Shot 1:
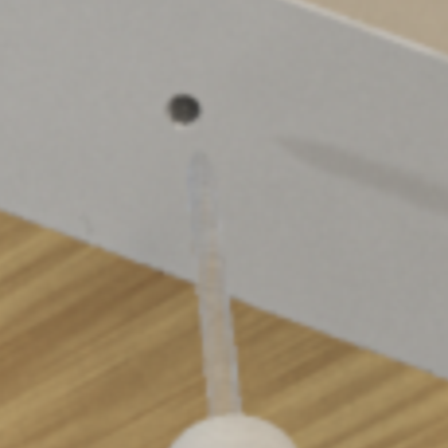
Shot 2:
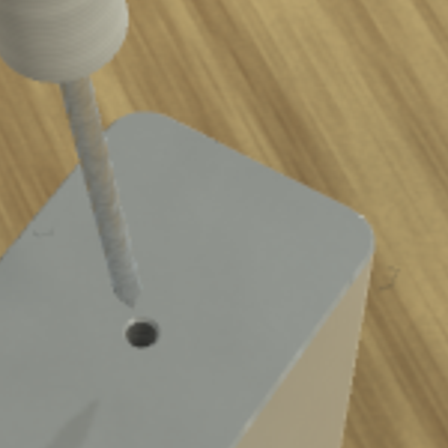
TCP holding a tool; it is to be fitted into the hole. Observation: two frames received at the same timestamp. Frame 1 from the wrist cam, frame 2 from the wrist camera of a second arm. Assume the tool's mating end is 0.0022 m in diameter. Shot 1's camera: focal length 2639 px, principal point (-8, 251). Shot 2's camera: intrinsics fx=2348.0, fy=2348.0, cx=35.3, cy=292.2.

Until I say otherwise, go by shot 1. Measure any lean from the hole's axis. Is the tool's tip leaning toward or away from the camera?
It's leaning toward the camera.
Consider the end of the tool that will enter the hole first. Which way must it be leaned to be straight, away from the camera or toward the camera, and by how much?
Away from the camera, 3°
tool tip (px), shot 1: (198, 150)
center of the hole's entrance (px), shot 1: (183, 111)
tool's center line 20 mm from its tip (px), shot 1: (213, 292)
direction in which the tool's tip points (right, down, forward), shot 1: [0.02, -0.52, 0.85]
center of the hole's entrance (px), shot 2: (141, 332)
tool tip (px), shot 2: (132, 306)
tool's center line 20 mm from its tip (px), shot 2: (100, 184)
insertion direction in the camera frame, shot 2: [0.02, 0.56, 0.83]
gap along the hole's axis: 6 mm
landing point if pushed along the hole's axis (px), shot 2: (131, 350)
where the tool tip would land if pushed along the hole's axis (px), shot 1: (207, 117)
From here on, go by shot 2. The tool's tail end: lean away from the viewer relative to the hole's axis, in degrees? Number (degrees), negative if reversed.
-8
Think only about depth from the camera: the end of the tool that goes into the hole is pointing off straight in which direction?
Away from the camera
